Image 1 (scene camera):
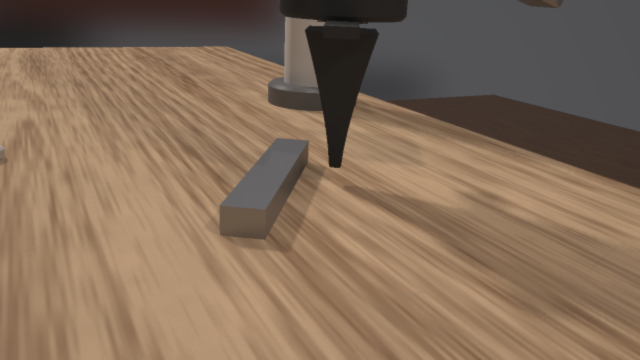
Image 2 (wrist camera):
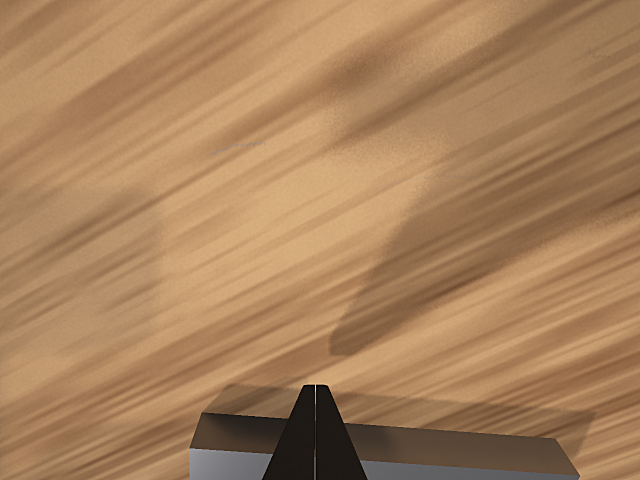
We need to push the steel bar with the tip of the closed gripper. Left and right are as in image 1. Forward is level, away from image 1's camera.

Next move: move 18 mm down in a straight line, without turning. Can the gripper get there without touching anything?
No.
